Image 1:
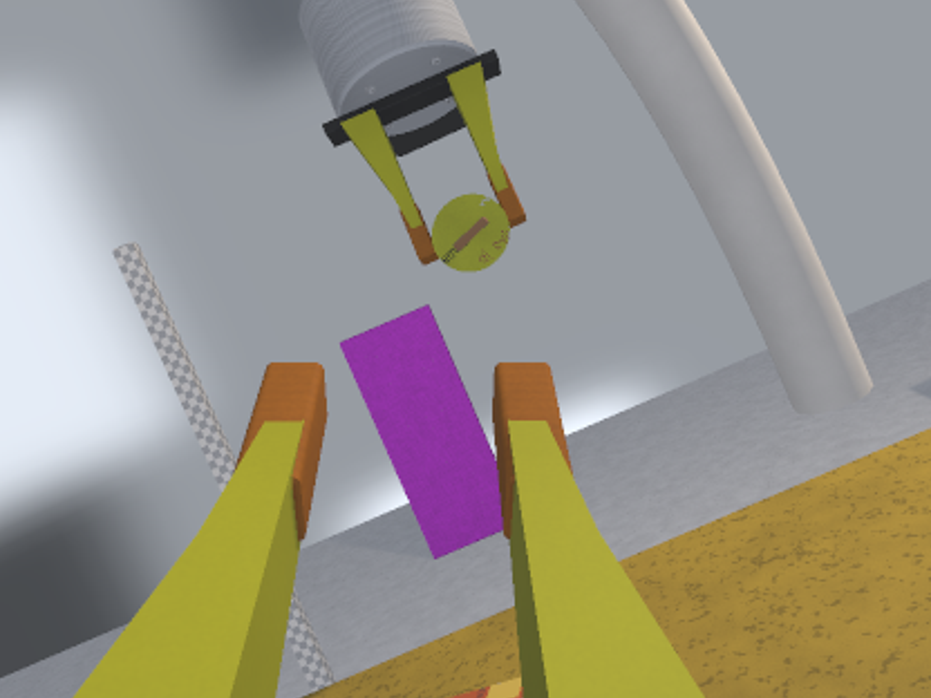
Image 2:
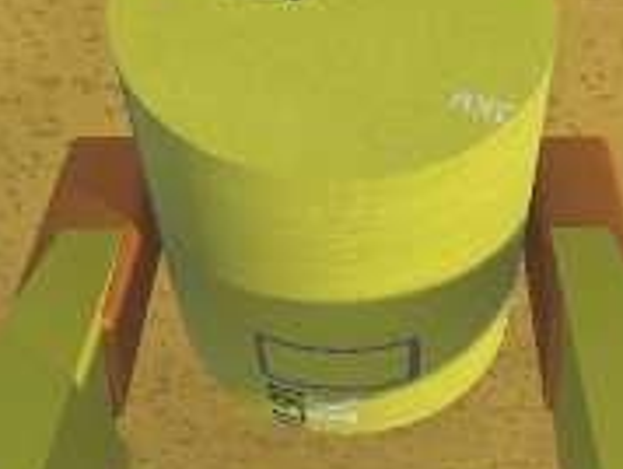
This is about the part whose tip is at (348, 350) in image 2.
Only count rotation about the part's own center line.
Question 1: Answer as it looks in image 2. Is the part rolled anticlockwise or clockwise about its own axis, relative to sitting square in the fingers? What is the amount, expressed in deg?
Clockwise, 20°
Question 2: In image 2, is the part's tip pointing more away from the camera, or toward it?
Away
